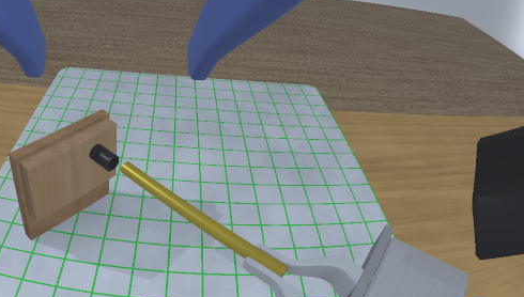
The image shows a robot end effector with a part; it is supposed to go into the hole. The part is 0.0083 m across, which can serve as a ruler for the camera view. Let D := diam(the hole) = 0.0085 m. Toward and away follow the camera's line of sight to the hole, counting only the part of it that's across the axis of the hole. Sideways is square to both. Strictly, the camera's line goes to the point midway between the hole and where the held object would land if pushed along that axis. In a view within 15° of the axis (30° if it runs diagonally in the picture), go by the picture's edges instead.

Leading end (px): [125, 167]
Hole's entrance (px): [113, 163]
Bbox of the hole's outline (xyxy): [108, 158, 117, 169]
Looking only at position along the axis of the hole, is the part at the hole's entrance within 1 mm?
No
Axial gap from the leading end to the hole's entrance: 10.1 mm
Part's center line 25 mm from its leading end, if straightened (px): [155, 187]
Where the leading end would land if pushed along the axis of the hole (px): [114, 159]
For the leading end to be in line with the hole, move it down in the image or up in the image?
Down
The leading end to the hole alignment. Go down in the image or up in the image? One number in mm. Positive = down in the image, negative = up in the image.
2.6
